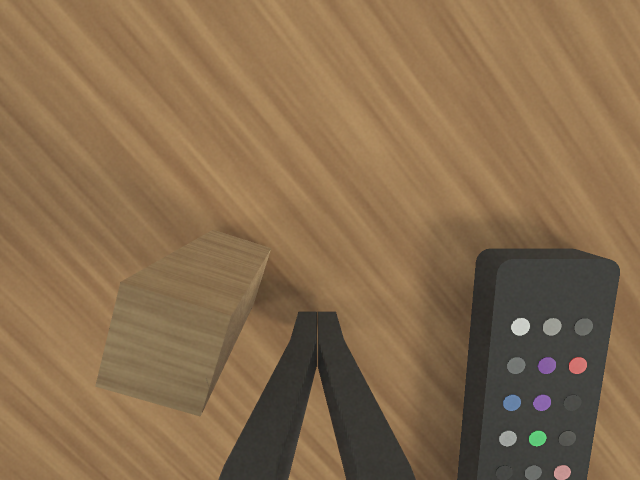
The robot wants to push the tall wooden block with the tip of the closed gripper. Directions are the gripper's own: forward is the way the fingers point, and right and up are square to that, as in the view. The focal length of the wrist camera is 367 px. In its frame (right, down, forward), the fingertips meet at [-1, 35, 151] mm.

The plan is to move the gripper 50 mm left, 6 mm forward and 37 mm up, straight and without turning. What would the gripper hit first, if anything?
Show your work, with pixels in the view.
Path of the gripper's tip: [317, 324] to [189, 234]
Height above the table: 6 mm to 6 mm
After 13 mm, a finger hits the tall wooden block at [215, 381].
Answer: The tall wooden block
